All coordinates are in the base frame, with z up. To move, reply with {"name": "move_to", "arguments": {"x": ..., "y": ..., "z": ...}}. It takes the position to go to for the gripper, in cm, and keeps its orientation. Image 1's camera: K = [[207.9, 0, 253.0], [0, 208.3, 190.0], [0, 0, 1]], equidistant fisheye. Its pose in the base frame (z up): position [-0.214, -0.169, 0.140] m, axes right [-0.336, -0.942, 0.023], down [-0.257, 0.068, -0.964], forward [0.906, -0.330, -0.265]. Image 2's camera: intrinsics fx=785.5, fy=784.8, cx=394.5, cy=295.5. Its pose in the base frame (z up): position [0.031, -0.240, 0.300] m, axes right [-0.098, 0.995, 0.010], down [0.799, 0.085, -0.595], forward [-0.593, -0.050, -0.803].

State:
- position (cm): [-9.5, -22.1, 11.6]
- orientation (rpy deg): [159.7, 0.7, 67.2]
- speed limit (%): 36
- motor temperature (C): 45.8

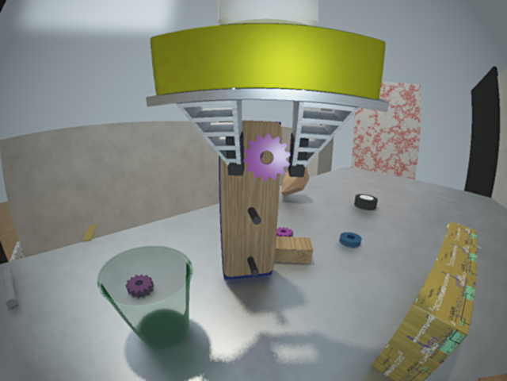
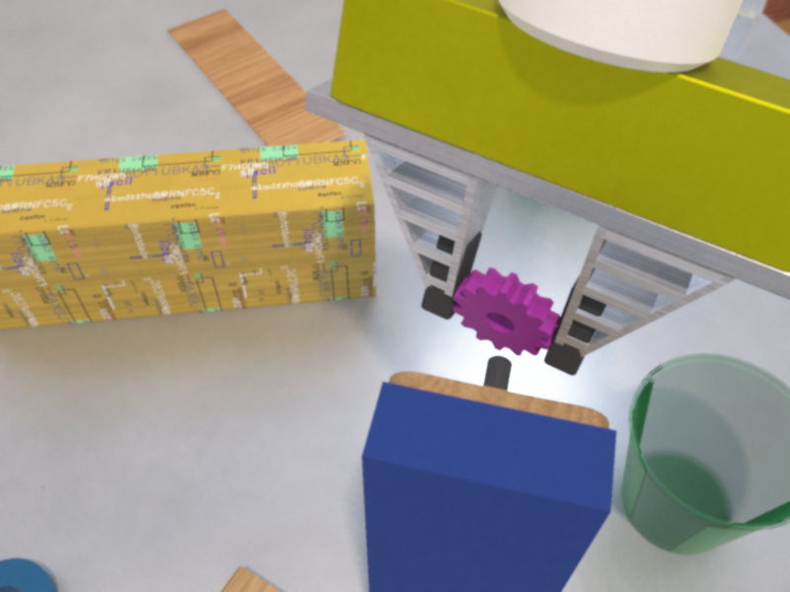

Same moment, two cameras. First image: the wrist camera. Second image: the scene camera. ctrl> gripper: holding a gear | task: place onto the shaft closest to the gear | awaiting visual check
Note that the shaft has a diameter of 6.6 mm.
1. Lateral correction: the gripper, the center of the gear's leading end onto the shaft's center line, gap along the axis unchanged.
{"name": "move_to", "arguments": {"x": -9.5, "y": -21.9, "z": 11.7}}

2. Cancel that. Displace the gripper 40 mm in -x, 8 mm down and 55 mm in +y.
{"name": "move_to", "arguments": {"x": -13.5, "y": -16.6, "z": 10.8}}
